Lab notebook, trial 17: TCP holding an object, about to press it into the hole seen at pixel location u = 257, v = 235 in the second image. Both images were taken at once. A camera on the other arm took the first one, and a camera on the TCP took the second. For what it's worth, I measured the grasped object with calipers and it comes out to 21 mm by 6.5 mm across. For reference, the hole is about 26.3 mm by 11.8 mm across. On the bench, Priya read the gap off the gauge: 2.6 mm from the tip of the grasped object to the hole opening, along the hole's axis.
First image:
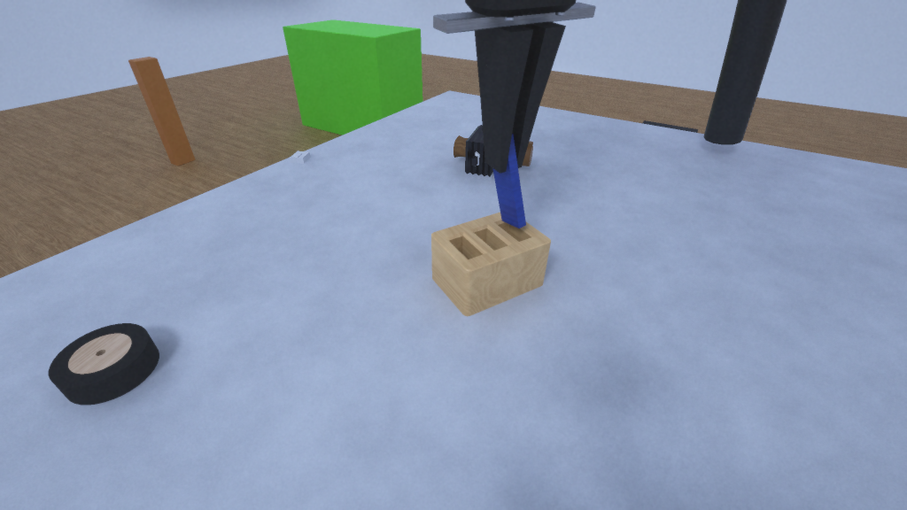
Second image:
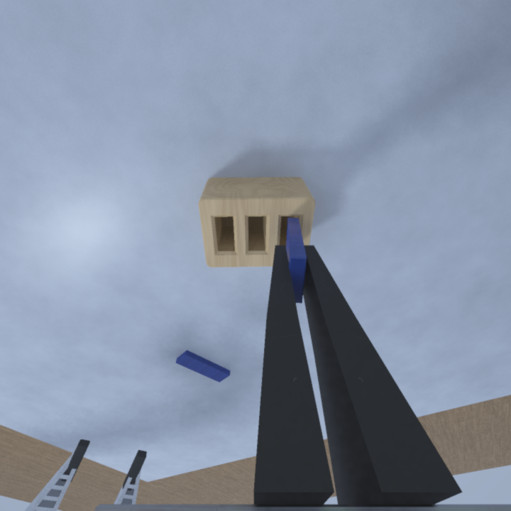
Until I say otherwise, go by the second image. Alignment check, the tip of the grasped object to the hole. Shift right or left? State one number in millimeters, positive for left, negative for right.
23
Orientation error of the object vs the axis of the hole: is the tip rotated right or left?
Right
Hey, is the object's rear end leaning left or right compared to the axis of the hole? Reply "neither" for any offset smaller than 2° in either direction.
Left
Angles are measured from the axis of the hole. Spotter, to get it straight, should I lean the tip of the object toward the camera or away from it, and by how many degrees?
Toward the camera, 14°
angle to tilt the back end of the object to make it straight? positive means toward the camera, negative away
-14°
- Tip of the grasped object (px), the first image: (513, 223)
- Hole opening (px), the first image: (490, 236)
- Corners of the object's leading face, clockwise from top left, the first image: (503, 221), (508, 218), (525, 225), (519, 228)
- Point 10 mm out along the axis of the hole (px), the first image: (491, 224)
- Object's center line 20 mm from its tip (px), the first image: (509, 198)
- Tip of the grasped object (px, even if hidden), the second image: (292, 233)
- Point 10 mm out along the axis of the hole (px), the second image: (257, 243)
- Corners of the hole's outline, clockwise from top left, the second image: (248, 217), (266, 217), (265, 252), (248, 252)
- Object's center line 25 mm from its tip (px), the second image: (293, 246)
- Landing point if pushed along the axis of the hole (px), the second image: (291, 231)
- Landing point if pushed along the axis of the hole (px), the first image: (513, 226)
